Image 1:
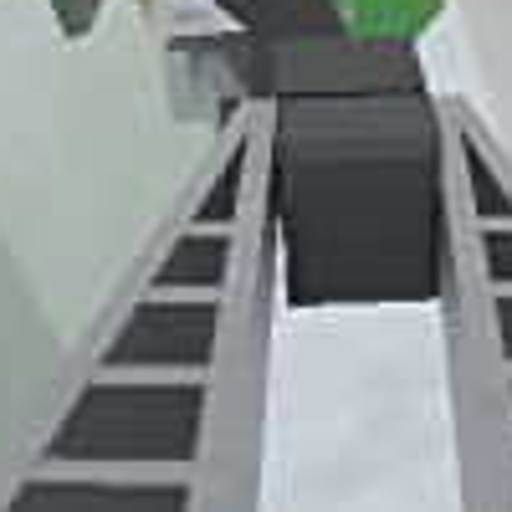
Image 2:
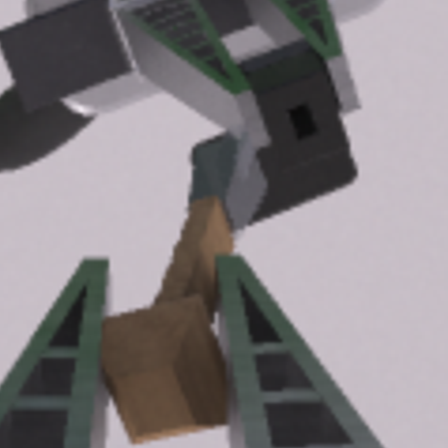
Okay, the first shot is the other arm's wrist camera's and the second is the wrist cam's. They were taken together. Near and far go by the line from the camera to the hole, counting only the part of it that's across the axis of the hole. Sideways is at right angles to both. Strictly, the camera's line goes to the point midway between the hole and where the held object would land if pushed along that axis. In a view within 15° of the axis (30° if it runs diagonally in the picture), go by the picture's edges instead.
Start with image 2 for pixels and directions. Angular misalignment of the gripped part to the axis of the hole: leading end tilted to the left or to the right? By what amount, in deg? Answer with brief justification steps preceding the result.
Leading end at (241, 138)
50 mm back along its center line: (192, 287)
If it were straight, that would be at (278, 268)
The difference has a component of 87.9 px to the left
At about 8.88 px/mm, that's 87.9 / 8.88 = 9.9 mm
Its rear end leans asin(9.9 / 50) = 11° that way, so its leading end points to the right
=> Right, 11°
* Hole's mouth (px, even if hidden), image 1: (344, 110)
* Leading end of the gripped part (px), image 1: (233, 120)
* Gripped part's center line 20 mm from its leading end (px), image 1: (195, 52)
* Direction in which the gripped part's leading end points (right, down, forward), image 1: [0.24, 0.23, -0.94]
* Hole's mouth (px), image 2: (303, 121)
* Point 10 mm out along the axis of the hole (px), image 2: (312, 140)
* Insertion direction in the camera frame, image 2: [-0.03, -0.26, 0.96]
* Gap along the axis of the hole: 3.6 mm
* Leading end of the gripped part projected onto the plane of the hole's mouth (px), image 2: (239, 131)
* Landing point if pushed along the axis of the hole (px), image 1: (232, 135)

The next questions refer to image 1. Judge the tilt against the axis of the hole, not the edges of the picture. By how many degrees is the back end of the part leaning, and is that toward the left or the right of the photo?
11°, toward the left.

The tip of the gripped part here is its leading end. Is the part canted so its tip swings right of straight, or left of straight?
Right

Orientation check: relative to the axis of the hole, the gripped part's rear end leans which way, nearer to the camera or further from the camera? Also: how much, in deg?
Further, 1°
